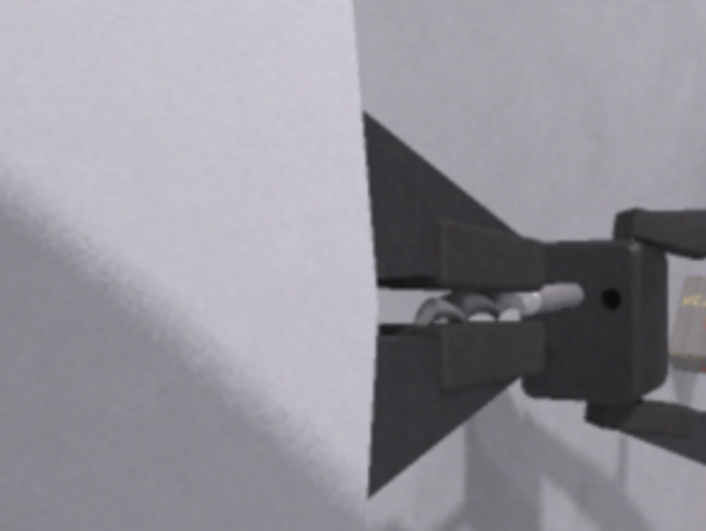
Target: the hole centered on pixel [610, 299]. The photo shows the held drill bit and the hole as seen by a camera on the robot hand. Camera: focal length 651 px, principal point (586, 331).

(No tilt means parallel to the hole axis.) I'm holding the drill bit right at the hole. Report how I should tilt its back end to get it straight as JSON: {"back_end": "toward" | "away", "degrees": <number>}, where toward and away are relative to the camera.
{"back_end": "away", "degrees": 5}
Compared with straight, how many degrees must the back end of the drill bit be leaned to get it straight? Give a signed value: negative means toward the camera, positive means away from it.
+5°
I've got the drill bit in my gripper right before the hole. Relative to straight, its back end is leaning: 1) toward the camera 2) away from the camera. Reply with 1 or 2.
1
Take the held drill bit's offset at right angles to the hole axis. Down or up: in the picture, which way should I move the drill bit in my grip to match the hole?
down
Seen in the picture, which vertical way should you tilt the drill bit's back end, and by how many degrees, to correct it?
Up, 2°
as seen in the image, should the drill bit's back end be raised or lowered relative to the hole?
it should be raised.
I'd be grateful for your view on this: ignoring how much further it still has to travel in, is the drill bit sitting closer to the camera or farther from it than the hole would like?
farther
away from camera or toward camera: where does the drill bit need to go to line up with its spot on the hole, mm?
toward camera, 4 mm
